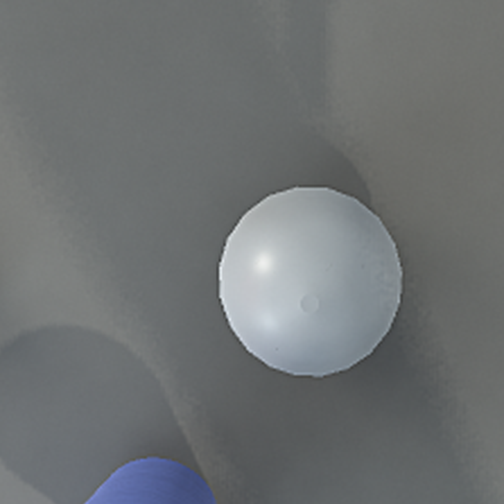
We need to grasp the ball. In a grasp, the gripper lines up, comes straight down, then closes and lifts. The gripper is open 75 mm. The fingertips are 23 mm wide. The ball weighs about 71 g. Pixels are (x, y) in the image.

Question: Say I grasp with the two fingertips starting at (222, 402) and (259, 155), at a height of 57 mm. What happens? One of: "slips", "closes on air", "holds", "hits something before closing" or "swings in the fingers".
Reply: slips
